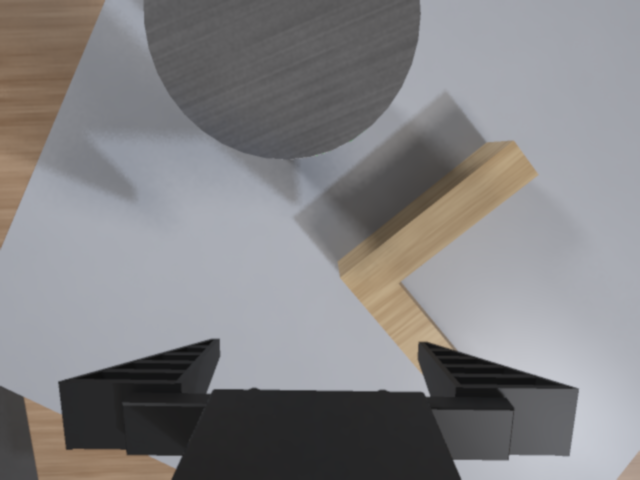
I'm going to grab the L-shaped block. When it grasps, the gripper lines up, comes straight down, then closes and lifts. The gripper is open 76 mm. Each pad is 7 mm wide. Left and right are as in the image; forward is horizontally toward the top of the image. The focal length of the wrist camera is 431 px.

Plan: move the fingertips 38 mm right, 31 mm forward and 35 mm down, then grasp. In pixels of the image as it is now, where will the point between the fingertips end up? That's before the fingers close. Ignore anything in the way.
[403, 249]

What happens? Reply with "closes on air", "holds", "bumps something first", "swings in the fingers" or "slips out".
closes on air

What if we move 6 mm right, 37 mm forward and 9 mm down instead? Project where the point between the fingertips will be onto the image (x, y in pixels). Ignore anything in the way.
[333, 249]

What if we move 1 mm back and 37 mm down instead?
[319, 314]

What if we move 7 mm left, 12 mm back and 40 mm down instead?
[305, 335]

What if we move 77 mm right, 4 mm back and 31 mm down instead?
[488, 327]

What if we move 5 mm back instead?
[318, 361]

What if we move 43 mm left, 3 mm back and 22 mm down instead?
[221, 332]

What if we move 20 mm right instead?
[369, 348]
